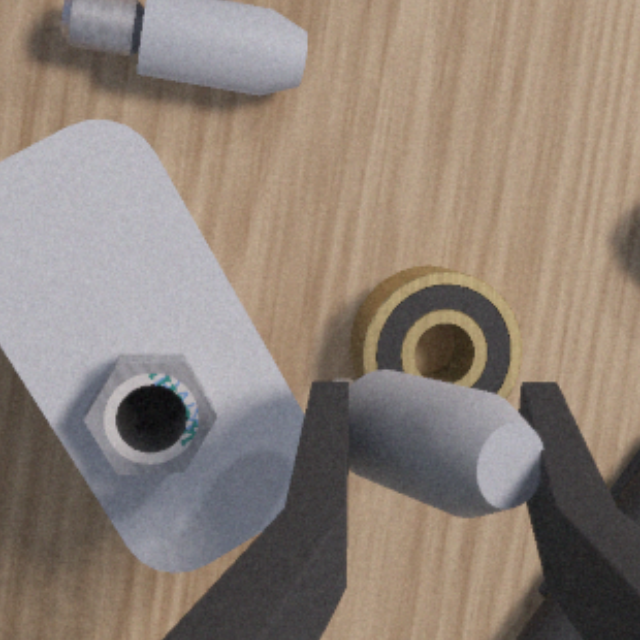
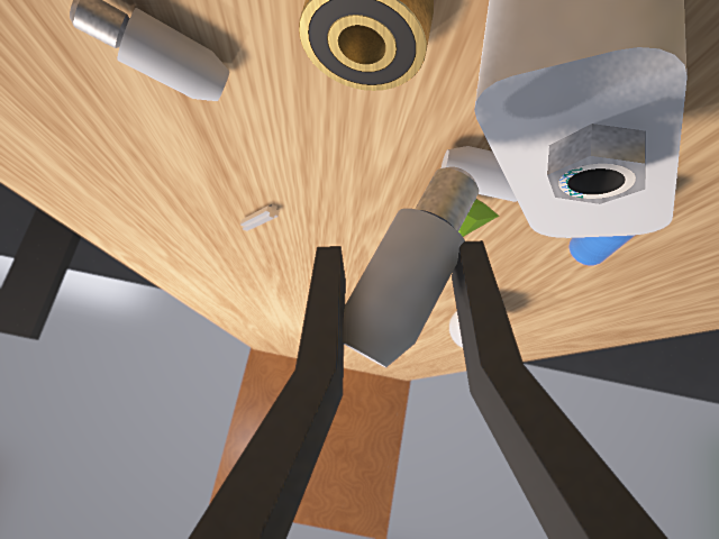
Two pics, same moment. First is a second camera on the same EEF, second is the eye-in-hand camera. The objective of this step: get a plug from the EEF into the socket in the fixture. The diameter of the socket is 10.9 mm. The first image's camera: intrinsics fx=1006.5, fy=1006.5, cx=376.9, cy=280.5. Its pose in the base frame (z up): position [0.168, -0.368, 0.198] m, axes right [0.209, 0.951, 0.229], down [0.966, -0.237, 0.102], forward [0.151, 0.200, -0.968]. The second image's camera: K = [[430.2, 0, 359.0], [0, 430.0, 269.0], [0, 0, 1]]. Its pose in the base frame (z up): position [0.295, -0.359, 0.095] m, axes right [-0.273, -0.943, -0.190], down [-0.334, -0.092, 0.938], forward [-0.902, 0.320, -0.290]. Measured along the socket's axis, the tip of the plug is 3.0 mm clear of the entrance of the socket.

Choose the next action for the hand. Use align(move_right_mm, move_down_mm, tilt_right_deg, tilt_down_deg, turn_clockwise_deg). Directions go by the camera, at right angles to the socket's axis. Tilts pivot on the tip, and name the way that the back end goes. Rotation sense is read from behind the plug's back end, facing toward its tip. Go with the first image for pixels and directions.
align(-28.4, 0.5, -18, 3, 0)

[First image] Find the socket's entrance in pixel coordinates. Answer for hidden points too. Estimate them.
x=151, y=418

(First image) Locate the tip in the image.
x=335, y=410

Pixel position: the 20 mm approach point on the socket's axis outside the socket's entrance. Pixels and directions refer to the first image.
x=153, y=453

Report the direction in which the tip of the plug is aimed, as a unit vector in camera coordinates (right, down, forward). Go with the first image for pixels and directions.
[-0.52, -0.05, 0.85]

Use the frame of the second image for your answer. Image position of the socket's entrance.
x=595, y=182

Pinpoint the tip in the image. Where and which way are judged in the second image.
x=459, y=177

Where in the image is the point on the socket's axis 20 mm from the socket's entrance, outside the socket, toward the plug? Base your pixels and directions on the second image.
x=592, y=269

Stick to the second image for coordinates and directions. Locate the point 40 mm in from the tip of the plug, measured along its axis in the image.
x=372, y=337

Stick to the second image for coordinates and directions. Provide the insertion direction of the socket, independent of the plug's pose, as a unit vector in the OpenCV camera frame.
[0.19, -0.94, 0.29]

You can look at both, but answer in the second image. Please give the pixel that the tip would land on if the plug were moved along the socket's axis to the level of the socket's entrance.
x=461, y=165

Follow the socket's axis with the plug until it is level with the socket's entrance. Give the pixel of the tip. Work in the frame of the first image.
x=331, y=406
